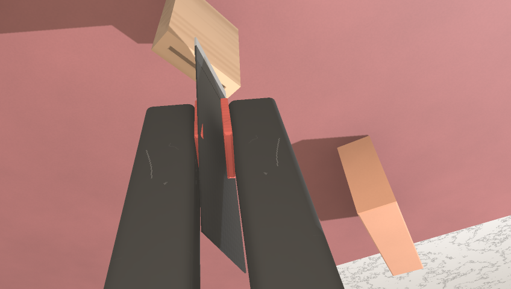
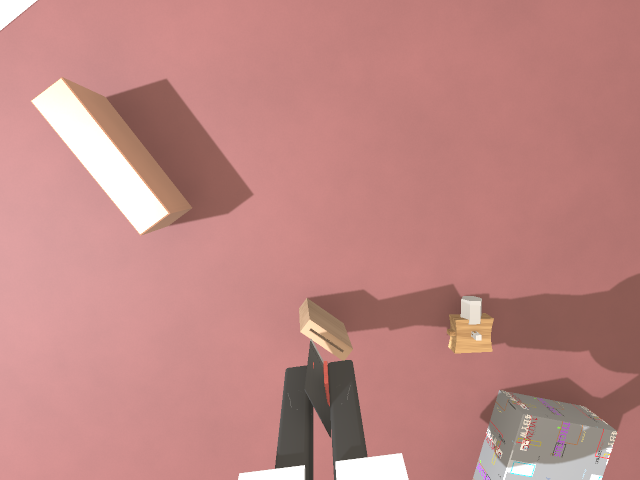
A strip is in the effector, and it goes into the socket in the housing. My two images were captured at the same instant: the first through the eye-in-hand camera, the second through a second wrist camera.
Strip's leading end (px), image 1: [211, 66]
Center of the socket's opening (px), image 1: [198, 69]
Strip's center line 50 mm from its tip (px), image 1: [223, 215]
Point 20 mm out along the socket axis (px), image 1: [193, 109]
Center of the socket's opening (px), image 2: [326, 340]
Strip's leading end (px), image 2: [320, 356]
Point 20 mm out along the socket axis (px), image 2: [330, 356]
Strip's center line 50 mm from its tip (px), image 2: [318, 402]
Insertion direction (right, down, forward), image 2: [-0.06, -0.13, 0.99]
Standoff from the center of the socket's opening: 6.6 mm
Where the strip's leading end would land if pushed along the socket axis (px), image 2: [319, 350]
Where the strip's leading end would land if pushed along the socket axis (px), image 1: [211, 54]
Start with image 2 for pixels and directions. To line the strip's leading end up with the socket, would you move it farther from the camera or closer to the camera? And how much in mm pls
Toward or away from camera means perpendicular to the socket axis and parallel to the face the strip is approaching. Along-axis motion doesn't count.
Closer, 4.9 mm
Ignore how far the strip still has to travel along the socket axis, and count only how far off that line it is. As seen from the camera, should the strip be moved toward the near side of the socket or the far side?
near
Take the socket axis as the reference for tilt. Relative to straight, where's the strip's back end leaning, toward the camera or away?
It's leaning toward the camera.
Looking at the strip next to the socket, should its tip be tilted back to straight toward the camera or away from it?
Its tip should be tilted back toward the camera.
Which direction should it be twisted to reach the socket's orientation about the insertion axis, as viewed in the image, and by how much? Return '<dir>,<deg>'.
counterclockwise,26
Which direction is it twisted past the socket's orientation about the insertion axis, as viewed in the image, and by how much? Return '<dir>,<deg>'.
clockwise,26
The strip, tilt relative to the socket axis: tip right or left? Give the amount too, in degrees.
Right, 4°
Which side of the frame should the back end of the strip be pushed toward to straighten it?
Right
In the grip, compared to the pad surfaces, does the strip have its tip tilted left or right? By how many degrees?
0°
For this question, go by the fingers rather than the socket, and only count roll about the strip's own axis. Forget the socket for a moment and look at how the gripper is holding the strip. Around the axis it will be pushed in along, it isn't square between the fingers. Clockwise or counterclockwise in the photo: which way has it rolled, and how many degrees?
counterclockwise, 19 degrees
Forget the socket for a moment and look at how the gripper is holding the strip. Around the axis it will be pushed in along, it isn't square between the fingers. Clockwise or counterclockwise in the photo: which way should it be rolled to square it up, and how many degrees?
clockwise, 19 degrees
